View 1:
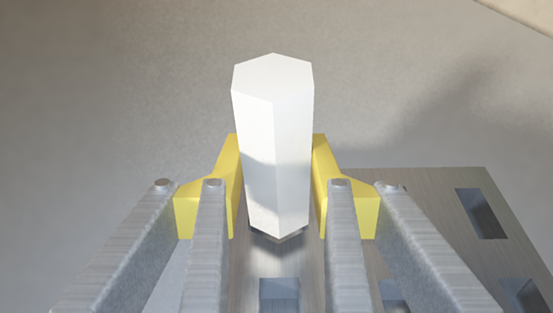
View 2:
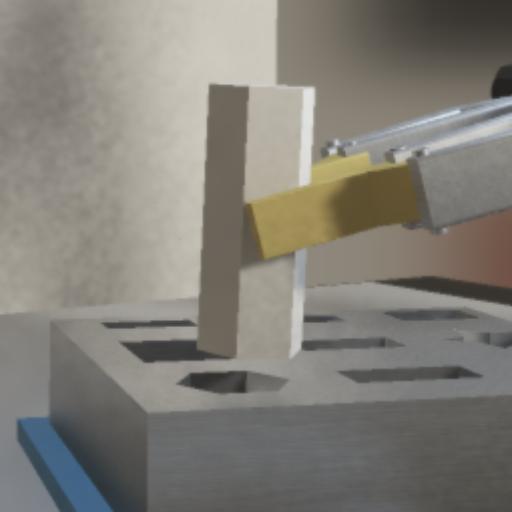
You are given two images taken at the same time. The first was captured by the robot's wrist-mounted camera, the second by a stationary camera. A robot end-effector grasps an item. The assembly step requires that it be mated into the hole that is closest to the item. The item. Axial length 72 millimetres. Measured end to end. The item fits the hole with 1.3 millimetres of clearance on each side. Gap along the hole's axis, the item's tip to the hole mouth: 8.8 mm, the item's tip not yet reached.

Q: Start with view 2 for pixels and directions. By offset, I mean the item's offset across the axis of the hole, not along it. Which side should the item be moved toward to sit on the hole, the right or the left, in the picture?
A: left

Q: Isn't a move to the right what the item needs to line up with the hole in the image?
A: No

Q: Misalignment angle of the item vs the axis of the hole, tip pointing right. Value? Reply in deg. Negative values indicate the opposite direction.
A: -1.9

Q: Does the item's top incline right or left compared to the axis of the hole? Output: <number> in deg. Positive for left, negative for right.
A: -1.9

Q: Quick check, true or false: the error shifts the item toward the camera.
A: False

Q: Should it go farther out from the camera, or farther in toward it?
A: Farther in toward the camera, 1.8 mm.

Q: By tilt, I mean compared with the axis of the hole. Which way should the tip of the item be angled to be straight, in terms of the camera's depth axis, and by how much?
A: Toward the camera, 1.5°
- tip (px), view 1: (279, 211)
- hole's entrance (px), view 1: (277, 215)
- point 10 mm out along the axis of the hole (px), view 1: (277, 201)
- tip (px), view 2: (249, 348)
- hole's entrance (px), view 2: (233, 381)
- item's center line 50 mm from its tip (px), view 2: (258, 166)
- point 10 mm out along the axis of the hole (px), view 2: (233, 345)
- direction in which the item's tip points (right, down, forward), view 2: [-0.04, 1.00, 0.08]
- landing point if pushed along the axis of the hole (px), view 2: (249, 380)
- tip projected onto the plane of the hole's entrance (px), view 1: (279, 222)
